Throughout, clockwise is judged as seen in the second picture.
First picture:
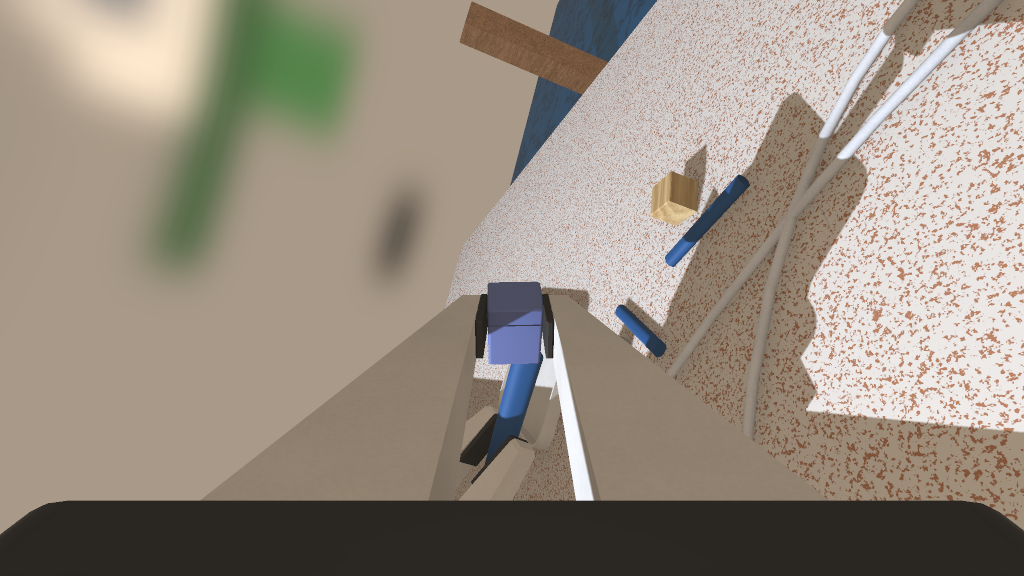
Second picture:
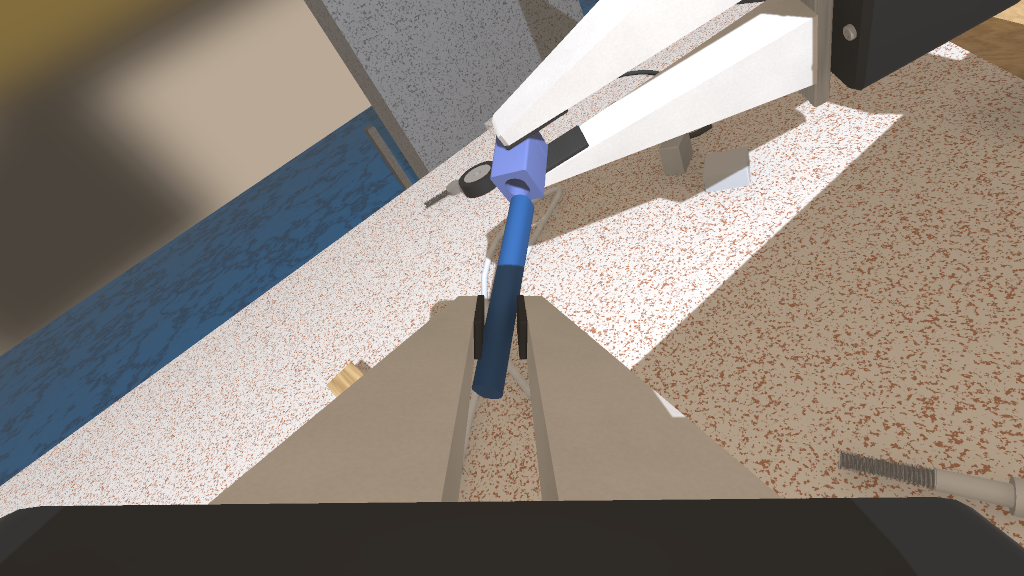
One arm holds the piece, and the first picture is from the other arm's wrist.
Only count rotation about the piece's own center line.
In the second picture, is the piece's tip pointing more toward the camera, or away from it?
Away

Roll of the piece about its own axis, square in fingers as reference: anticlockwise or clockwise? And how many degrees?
Anticlockwise, 25.7°

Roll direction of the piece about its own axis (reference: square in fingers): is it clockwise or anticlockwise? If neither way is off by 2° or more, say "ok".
Anticlockwise

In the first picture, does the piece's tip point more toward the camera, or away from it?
Toward
